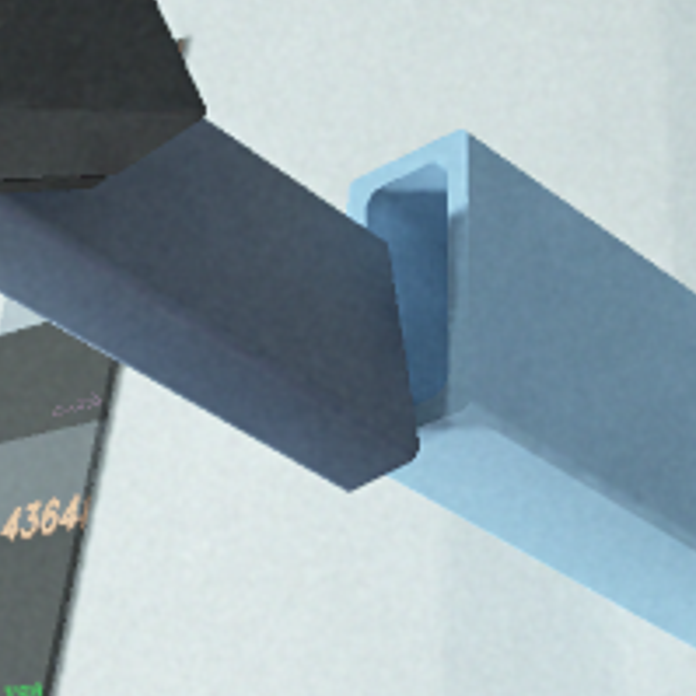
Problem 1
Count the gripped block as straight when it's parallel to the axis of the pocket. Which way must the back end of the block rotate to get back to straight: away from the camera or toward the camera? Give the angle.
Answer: Away from the camera, 2.7°

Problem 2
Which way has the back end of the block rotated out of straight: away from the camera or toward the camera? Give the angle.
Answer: Toward the camera, 2.7°

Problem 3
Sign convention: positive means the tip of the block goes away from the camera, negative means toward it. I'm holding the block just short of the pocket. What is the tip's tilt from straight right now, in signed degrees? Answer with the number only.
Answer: 2.7

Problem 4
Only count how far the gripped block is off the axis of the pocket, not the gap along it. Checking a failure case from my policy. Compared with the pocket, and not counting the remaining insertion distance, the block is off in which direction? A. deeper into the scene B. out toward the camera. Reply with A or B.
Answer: B

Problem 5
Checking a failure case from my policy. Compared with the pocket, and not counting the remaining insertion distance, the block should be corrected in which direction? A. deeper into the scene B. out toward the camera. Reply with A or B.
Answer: A

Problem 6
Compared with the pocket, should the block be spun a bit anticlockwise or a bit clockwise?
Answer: clockwise

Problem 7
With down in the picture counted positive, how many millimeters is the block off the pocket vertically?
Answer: 7.1 mm

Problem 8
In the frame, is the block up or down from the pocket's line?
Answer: It's down from the line in the frame.

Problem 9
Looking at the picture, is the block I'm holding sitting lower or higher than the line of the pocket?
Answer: lower
